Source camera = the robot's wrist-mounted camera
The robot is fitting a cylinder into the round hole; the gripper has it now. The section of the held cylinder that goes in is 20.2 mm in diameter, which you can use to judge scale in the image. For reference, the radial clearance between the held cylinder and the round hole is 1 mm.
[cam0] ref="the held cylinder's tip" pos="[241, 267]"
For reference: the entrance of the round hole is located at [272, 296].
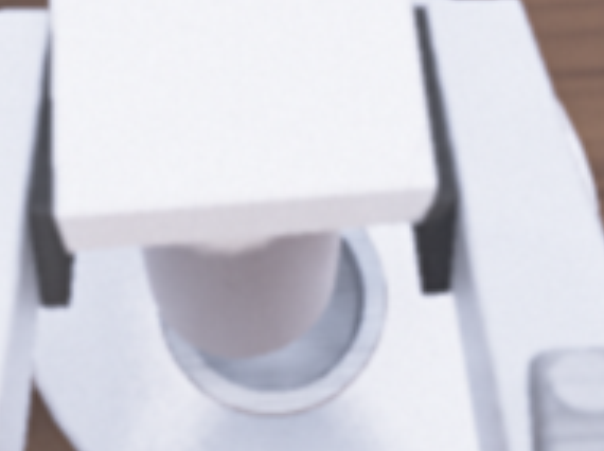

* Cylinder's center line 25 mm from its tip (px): [238, 190]
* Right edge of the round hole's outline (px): [365, 296]
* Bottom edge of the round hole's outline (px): [272, 392]
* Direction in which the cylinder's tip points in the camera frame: [-0.02, 0.46, 0.89]
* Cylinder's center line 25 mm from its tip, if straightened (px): [244, 246]
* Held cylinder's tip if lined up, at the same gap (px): [277, 285]
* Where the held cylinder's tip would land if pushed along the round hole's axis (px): [239, 279]
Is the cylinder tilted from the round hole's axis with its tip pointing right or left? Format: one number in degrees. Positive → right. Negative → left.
1
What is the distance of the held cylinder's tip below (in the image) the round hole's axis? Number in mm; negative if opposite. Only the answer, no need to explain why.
-2
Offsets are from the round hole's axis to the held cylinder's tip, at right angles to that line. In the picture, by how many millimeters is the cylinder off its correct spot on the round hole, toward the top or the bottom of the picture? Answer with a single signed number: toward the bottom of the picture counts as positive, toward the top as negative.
-2 mm
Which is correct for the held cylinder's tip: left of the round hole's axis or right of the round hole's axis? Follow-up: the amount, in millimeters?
Left, 4 mm
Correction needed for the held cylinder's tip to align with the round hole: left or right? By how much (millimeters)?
Right, 4 mm
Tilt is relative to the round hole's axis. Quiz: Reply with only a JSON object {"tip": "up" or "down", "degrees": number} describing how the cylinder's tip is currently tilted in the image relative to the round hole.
{"tip": "down", "degrees": 12}
